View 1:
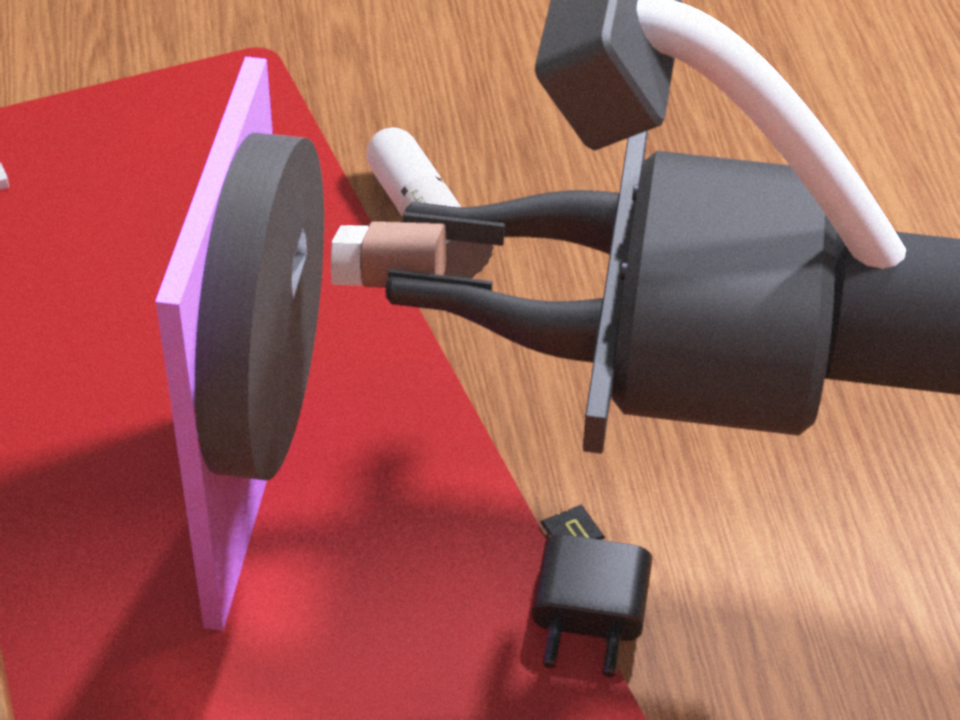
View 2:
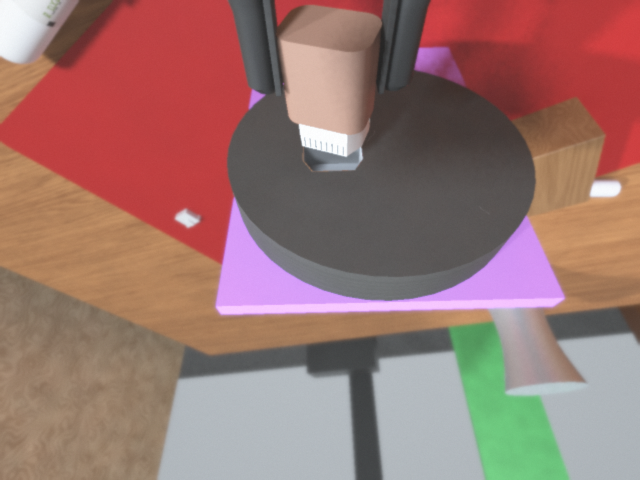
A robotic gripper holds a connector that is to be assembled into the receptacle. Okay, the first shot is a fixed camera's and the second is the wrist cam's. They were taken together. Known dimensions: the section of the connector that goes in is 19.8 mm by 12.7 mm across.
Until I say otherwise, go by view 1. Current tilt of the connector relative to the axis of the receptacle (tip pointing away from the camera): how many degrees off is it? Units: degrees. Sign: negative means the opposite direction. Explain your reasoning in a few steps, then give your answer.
If it were straight, the connector would be seen about 80° from end-on
It's seen about 79° from end-on
Its rear end leans 80 - 79 = 1° closer to the camera, so its tip points farther from the camera
Answer: +1
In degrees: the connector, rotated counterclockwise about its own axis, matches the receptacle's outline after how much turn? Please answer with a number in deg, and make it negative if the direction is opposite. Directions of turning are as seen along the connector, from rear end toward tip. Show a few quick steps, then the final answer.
Across its tip, its midline runs from (336, 233) to (337, 272)
Matched to the receptacle, that would run from (334, 238) to (339, 268)
So it's rolled about 22° clockwise
Answer: +22
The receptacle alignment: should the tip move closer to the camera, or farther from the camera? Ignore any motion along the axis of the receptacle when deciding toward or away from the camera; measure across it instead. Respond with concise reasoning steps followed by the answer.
View 1: tip at (337, 253), receptacle at (298, 260)
View 2: tip at (331, 137), receptacle at (332, 157)
Let g be the gap along the axis, d the offset away from view 1's camera, and s the offset downward in view 1
s ≈ -3.6 mm
In view 1 it looks 11.3 mm out along the axis: 0.98 g + 0.18 d = 11.3
In view 2 it looks -0.5 mm across the axis (right is positive): -0.74 d + 0.67 s = -0.5
Solving: g = 12.0 mm, d = -2.6 mm
Answer: Farther
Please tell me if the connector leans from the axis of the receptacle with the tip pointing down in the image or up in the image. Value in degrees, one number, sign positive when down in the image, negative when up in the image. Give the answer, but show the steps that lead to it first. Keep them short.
Tip at (337, 253)
30 mm back along its center line: (434, 256)
If it were straight, that would be at (434, 264)
The difference has a component of 7.9 px up in the image
At about 3.3 px/mm, that's 7.9 / 3.3 = 2.4 mm
Its rear end leans asin(2.4 / 30) = 5° that way, so its tip points down in the image
Answer: +5
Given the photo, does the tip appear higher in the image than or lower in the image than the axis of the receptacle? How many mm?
Higher, 3.6 mm
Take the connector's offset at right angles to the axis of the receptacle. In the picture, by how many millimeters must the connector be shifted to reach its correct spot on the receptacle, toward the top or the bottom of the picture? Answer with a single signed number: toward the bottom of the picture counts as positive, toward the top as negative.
+3.6 mm
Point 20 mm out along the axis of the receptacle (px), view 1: (362, 268)
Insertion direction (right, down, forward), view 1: [-0.99, -0.12, 0.09]
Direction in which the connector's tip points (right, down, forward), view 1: [-0.99, -0.04, 0.12]
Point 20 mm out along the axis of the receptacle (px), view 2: (333, 104)
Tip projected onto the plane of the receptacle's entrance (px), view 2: (331, 166)
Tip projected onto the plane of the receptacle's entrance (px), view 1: (298, 248)
